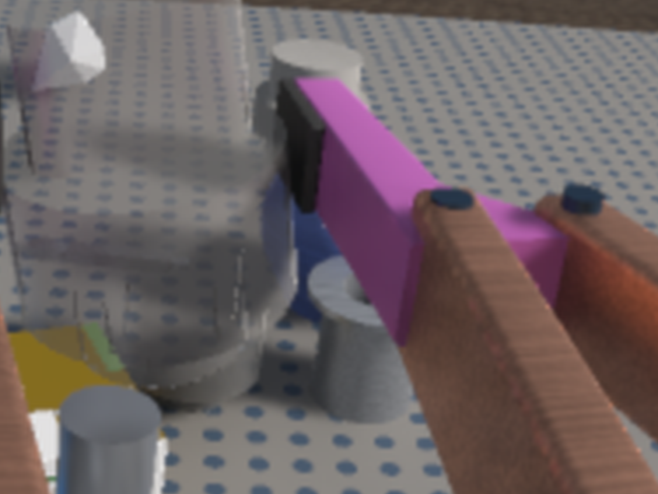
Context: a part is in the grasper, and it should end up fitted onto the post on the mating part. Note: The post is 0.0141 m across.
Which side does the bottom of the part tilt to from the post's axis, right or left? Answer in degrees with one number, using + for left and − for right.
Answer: -10
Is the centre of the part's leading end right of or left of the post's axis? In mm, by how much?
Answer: Right, 6 mm
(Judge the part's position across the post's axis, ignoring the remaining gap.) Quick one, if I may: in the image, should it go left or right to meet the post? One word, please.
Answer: left
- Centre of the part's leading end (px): [164, 340]
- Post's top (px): [110, 413]
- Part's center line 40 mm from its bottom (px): [129, 60]
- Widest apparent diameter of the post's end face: 101 px
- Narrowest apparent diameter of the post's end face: 59 px
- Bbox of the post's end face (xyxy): [59, 385, 160, 444]
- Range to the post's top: 17.8 cm
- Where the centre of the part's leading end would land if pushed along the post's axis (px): [156, 415]
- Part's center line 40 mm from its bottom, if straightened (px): [187, 57]
